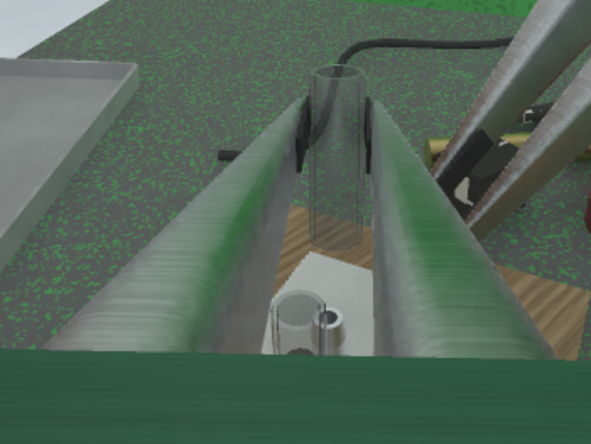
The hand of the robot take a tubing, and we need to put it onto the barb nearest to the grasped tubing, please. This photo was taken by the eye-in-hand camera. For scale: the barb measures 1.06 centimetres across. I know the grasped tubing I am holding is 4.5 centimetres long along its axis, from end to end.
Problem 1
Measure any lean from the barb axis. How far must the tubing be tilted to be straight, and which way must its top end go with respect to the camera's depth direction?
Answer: 10 degrees, top end toward the camera
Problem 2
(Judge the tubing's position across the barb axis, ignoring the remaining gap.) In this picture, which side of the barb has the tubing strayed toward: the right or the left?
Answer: It has strayed toward the right.
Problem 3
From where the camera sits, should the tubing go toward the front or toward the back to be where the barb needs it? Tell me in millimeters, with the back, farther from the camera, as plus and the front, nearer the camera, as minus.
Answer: +3.6 mm
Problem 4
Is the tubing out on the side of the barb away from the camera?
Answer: No
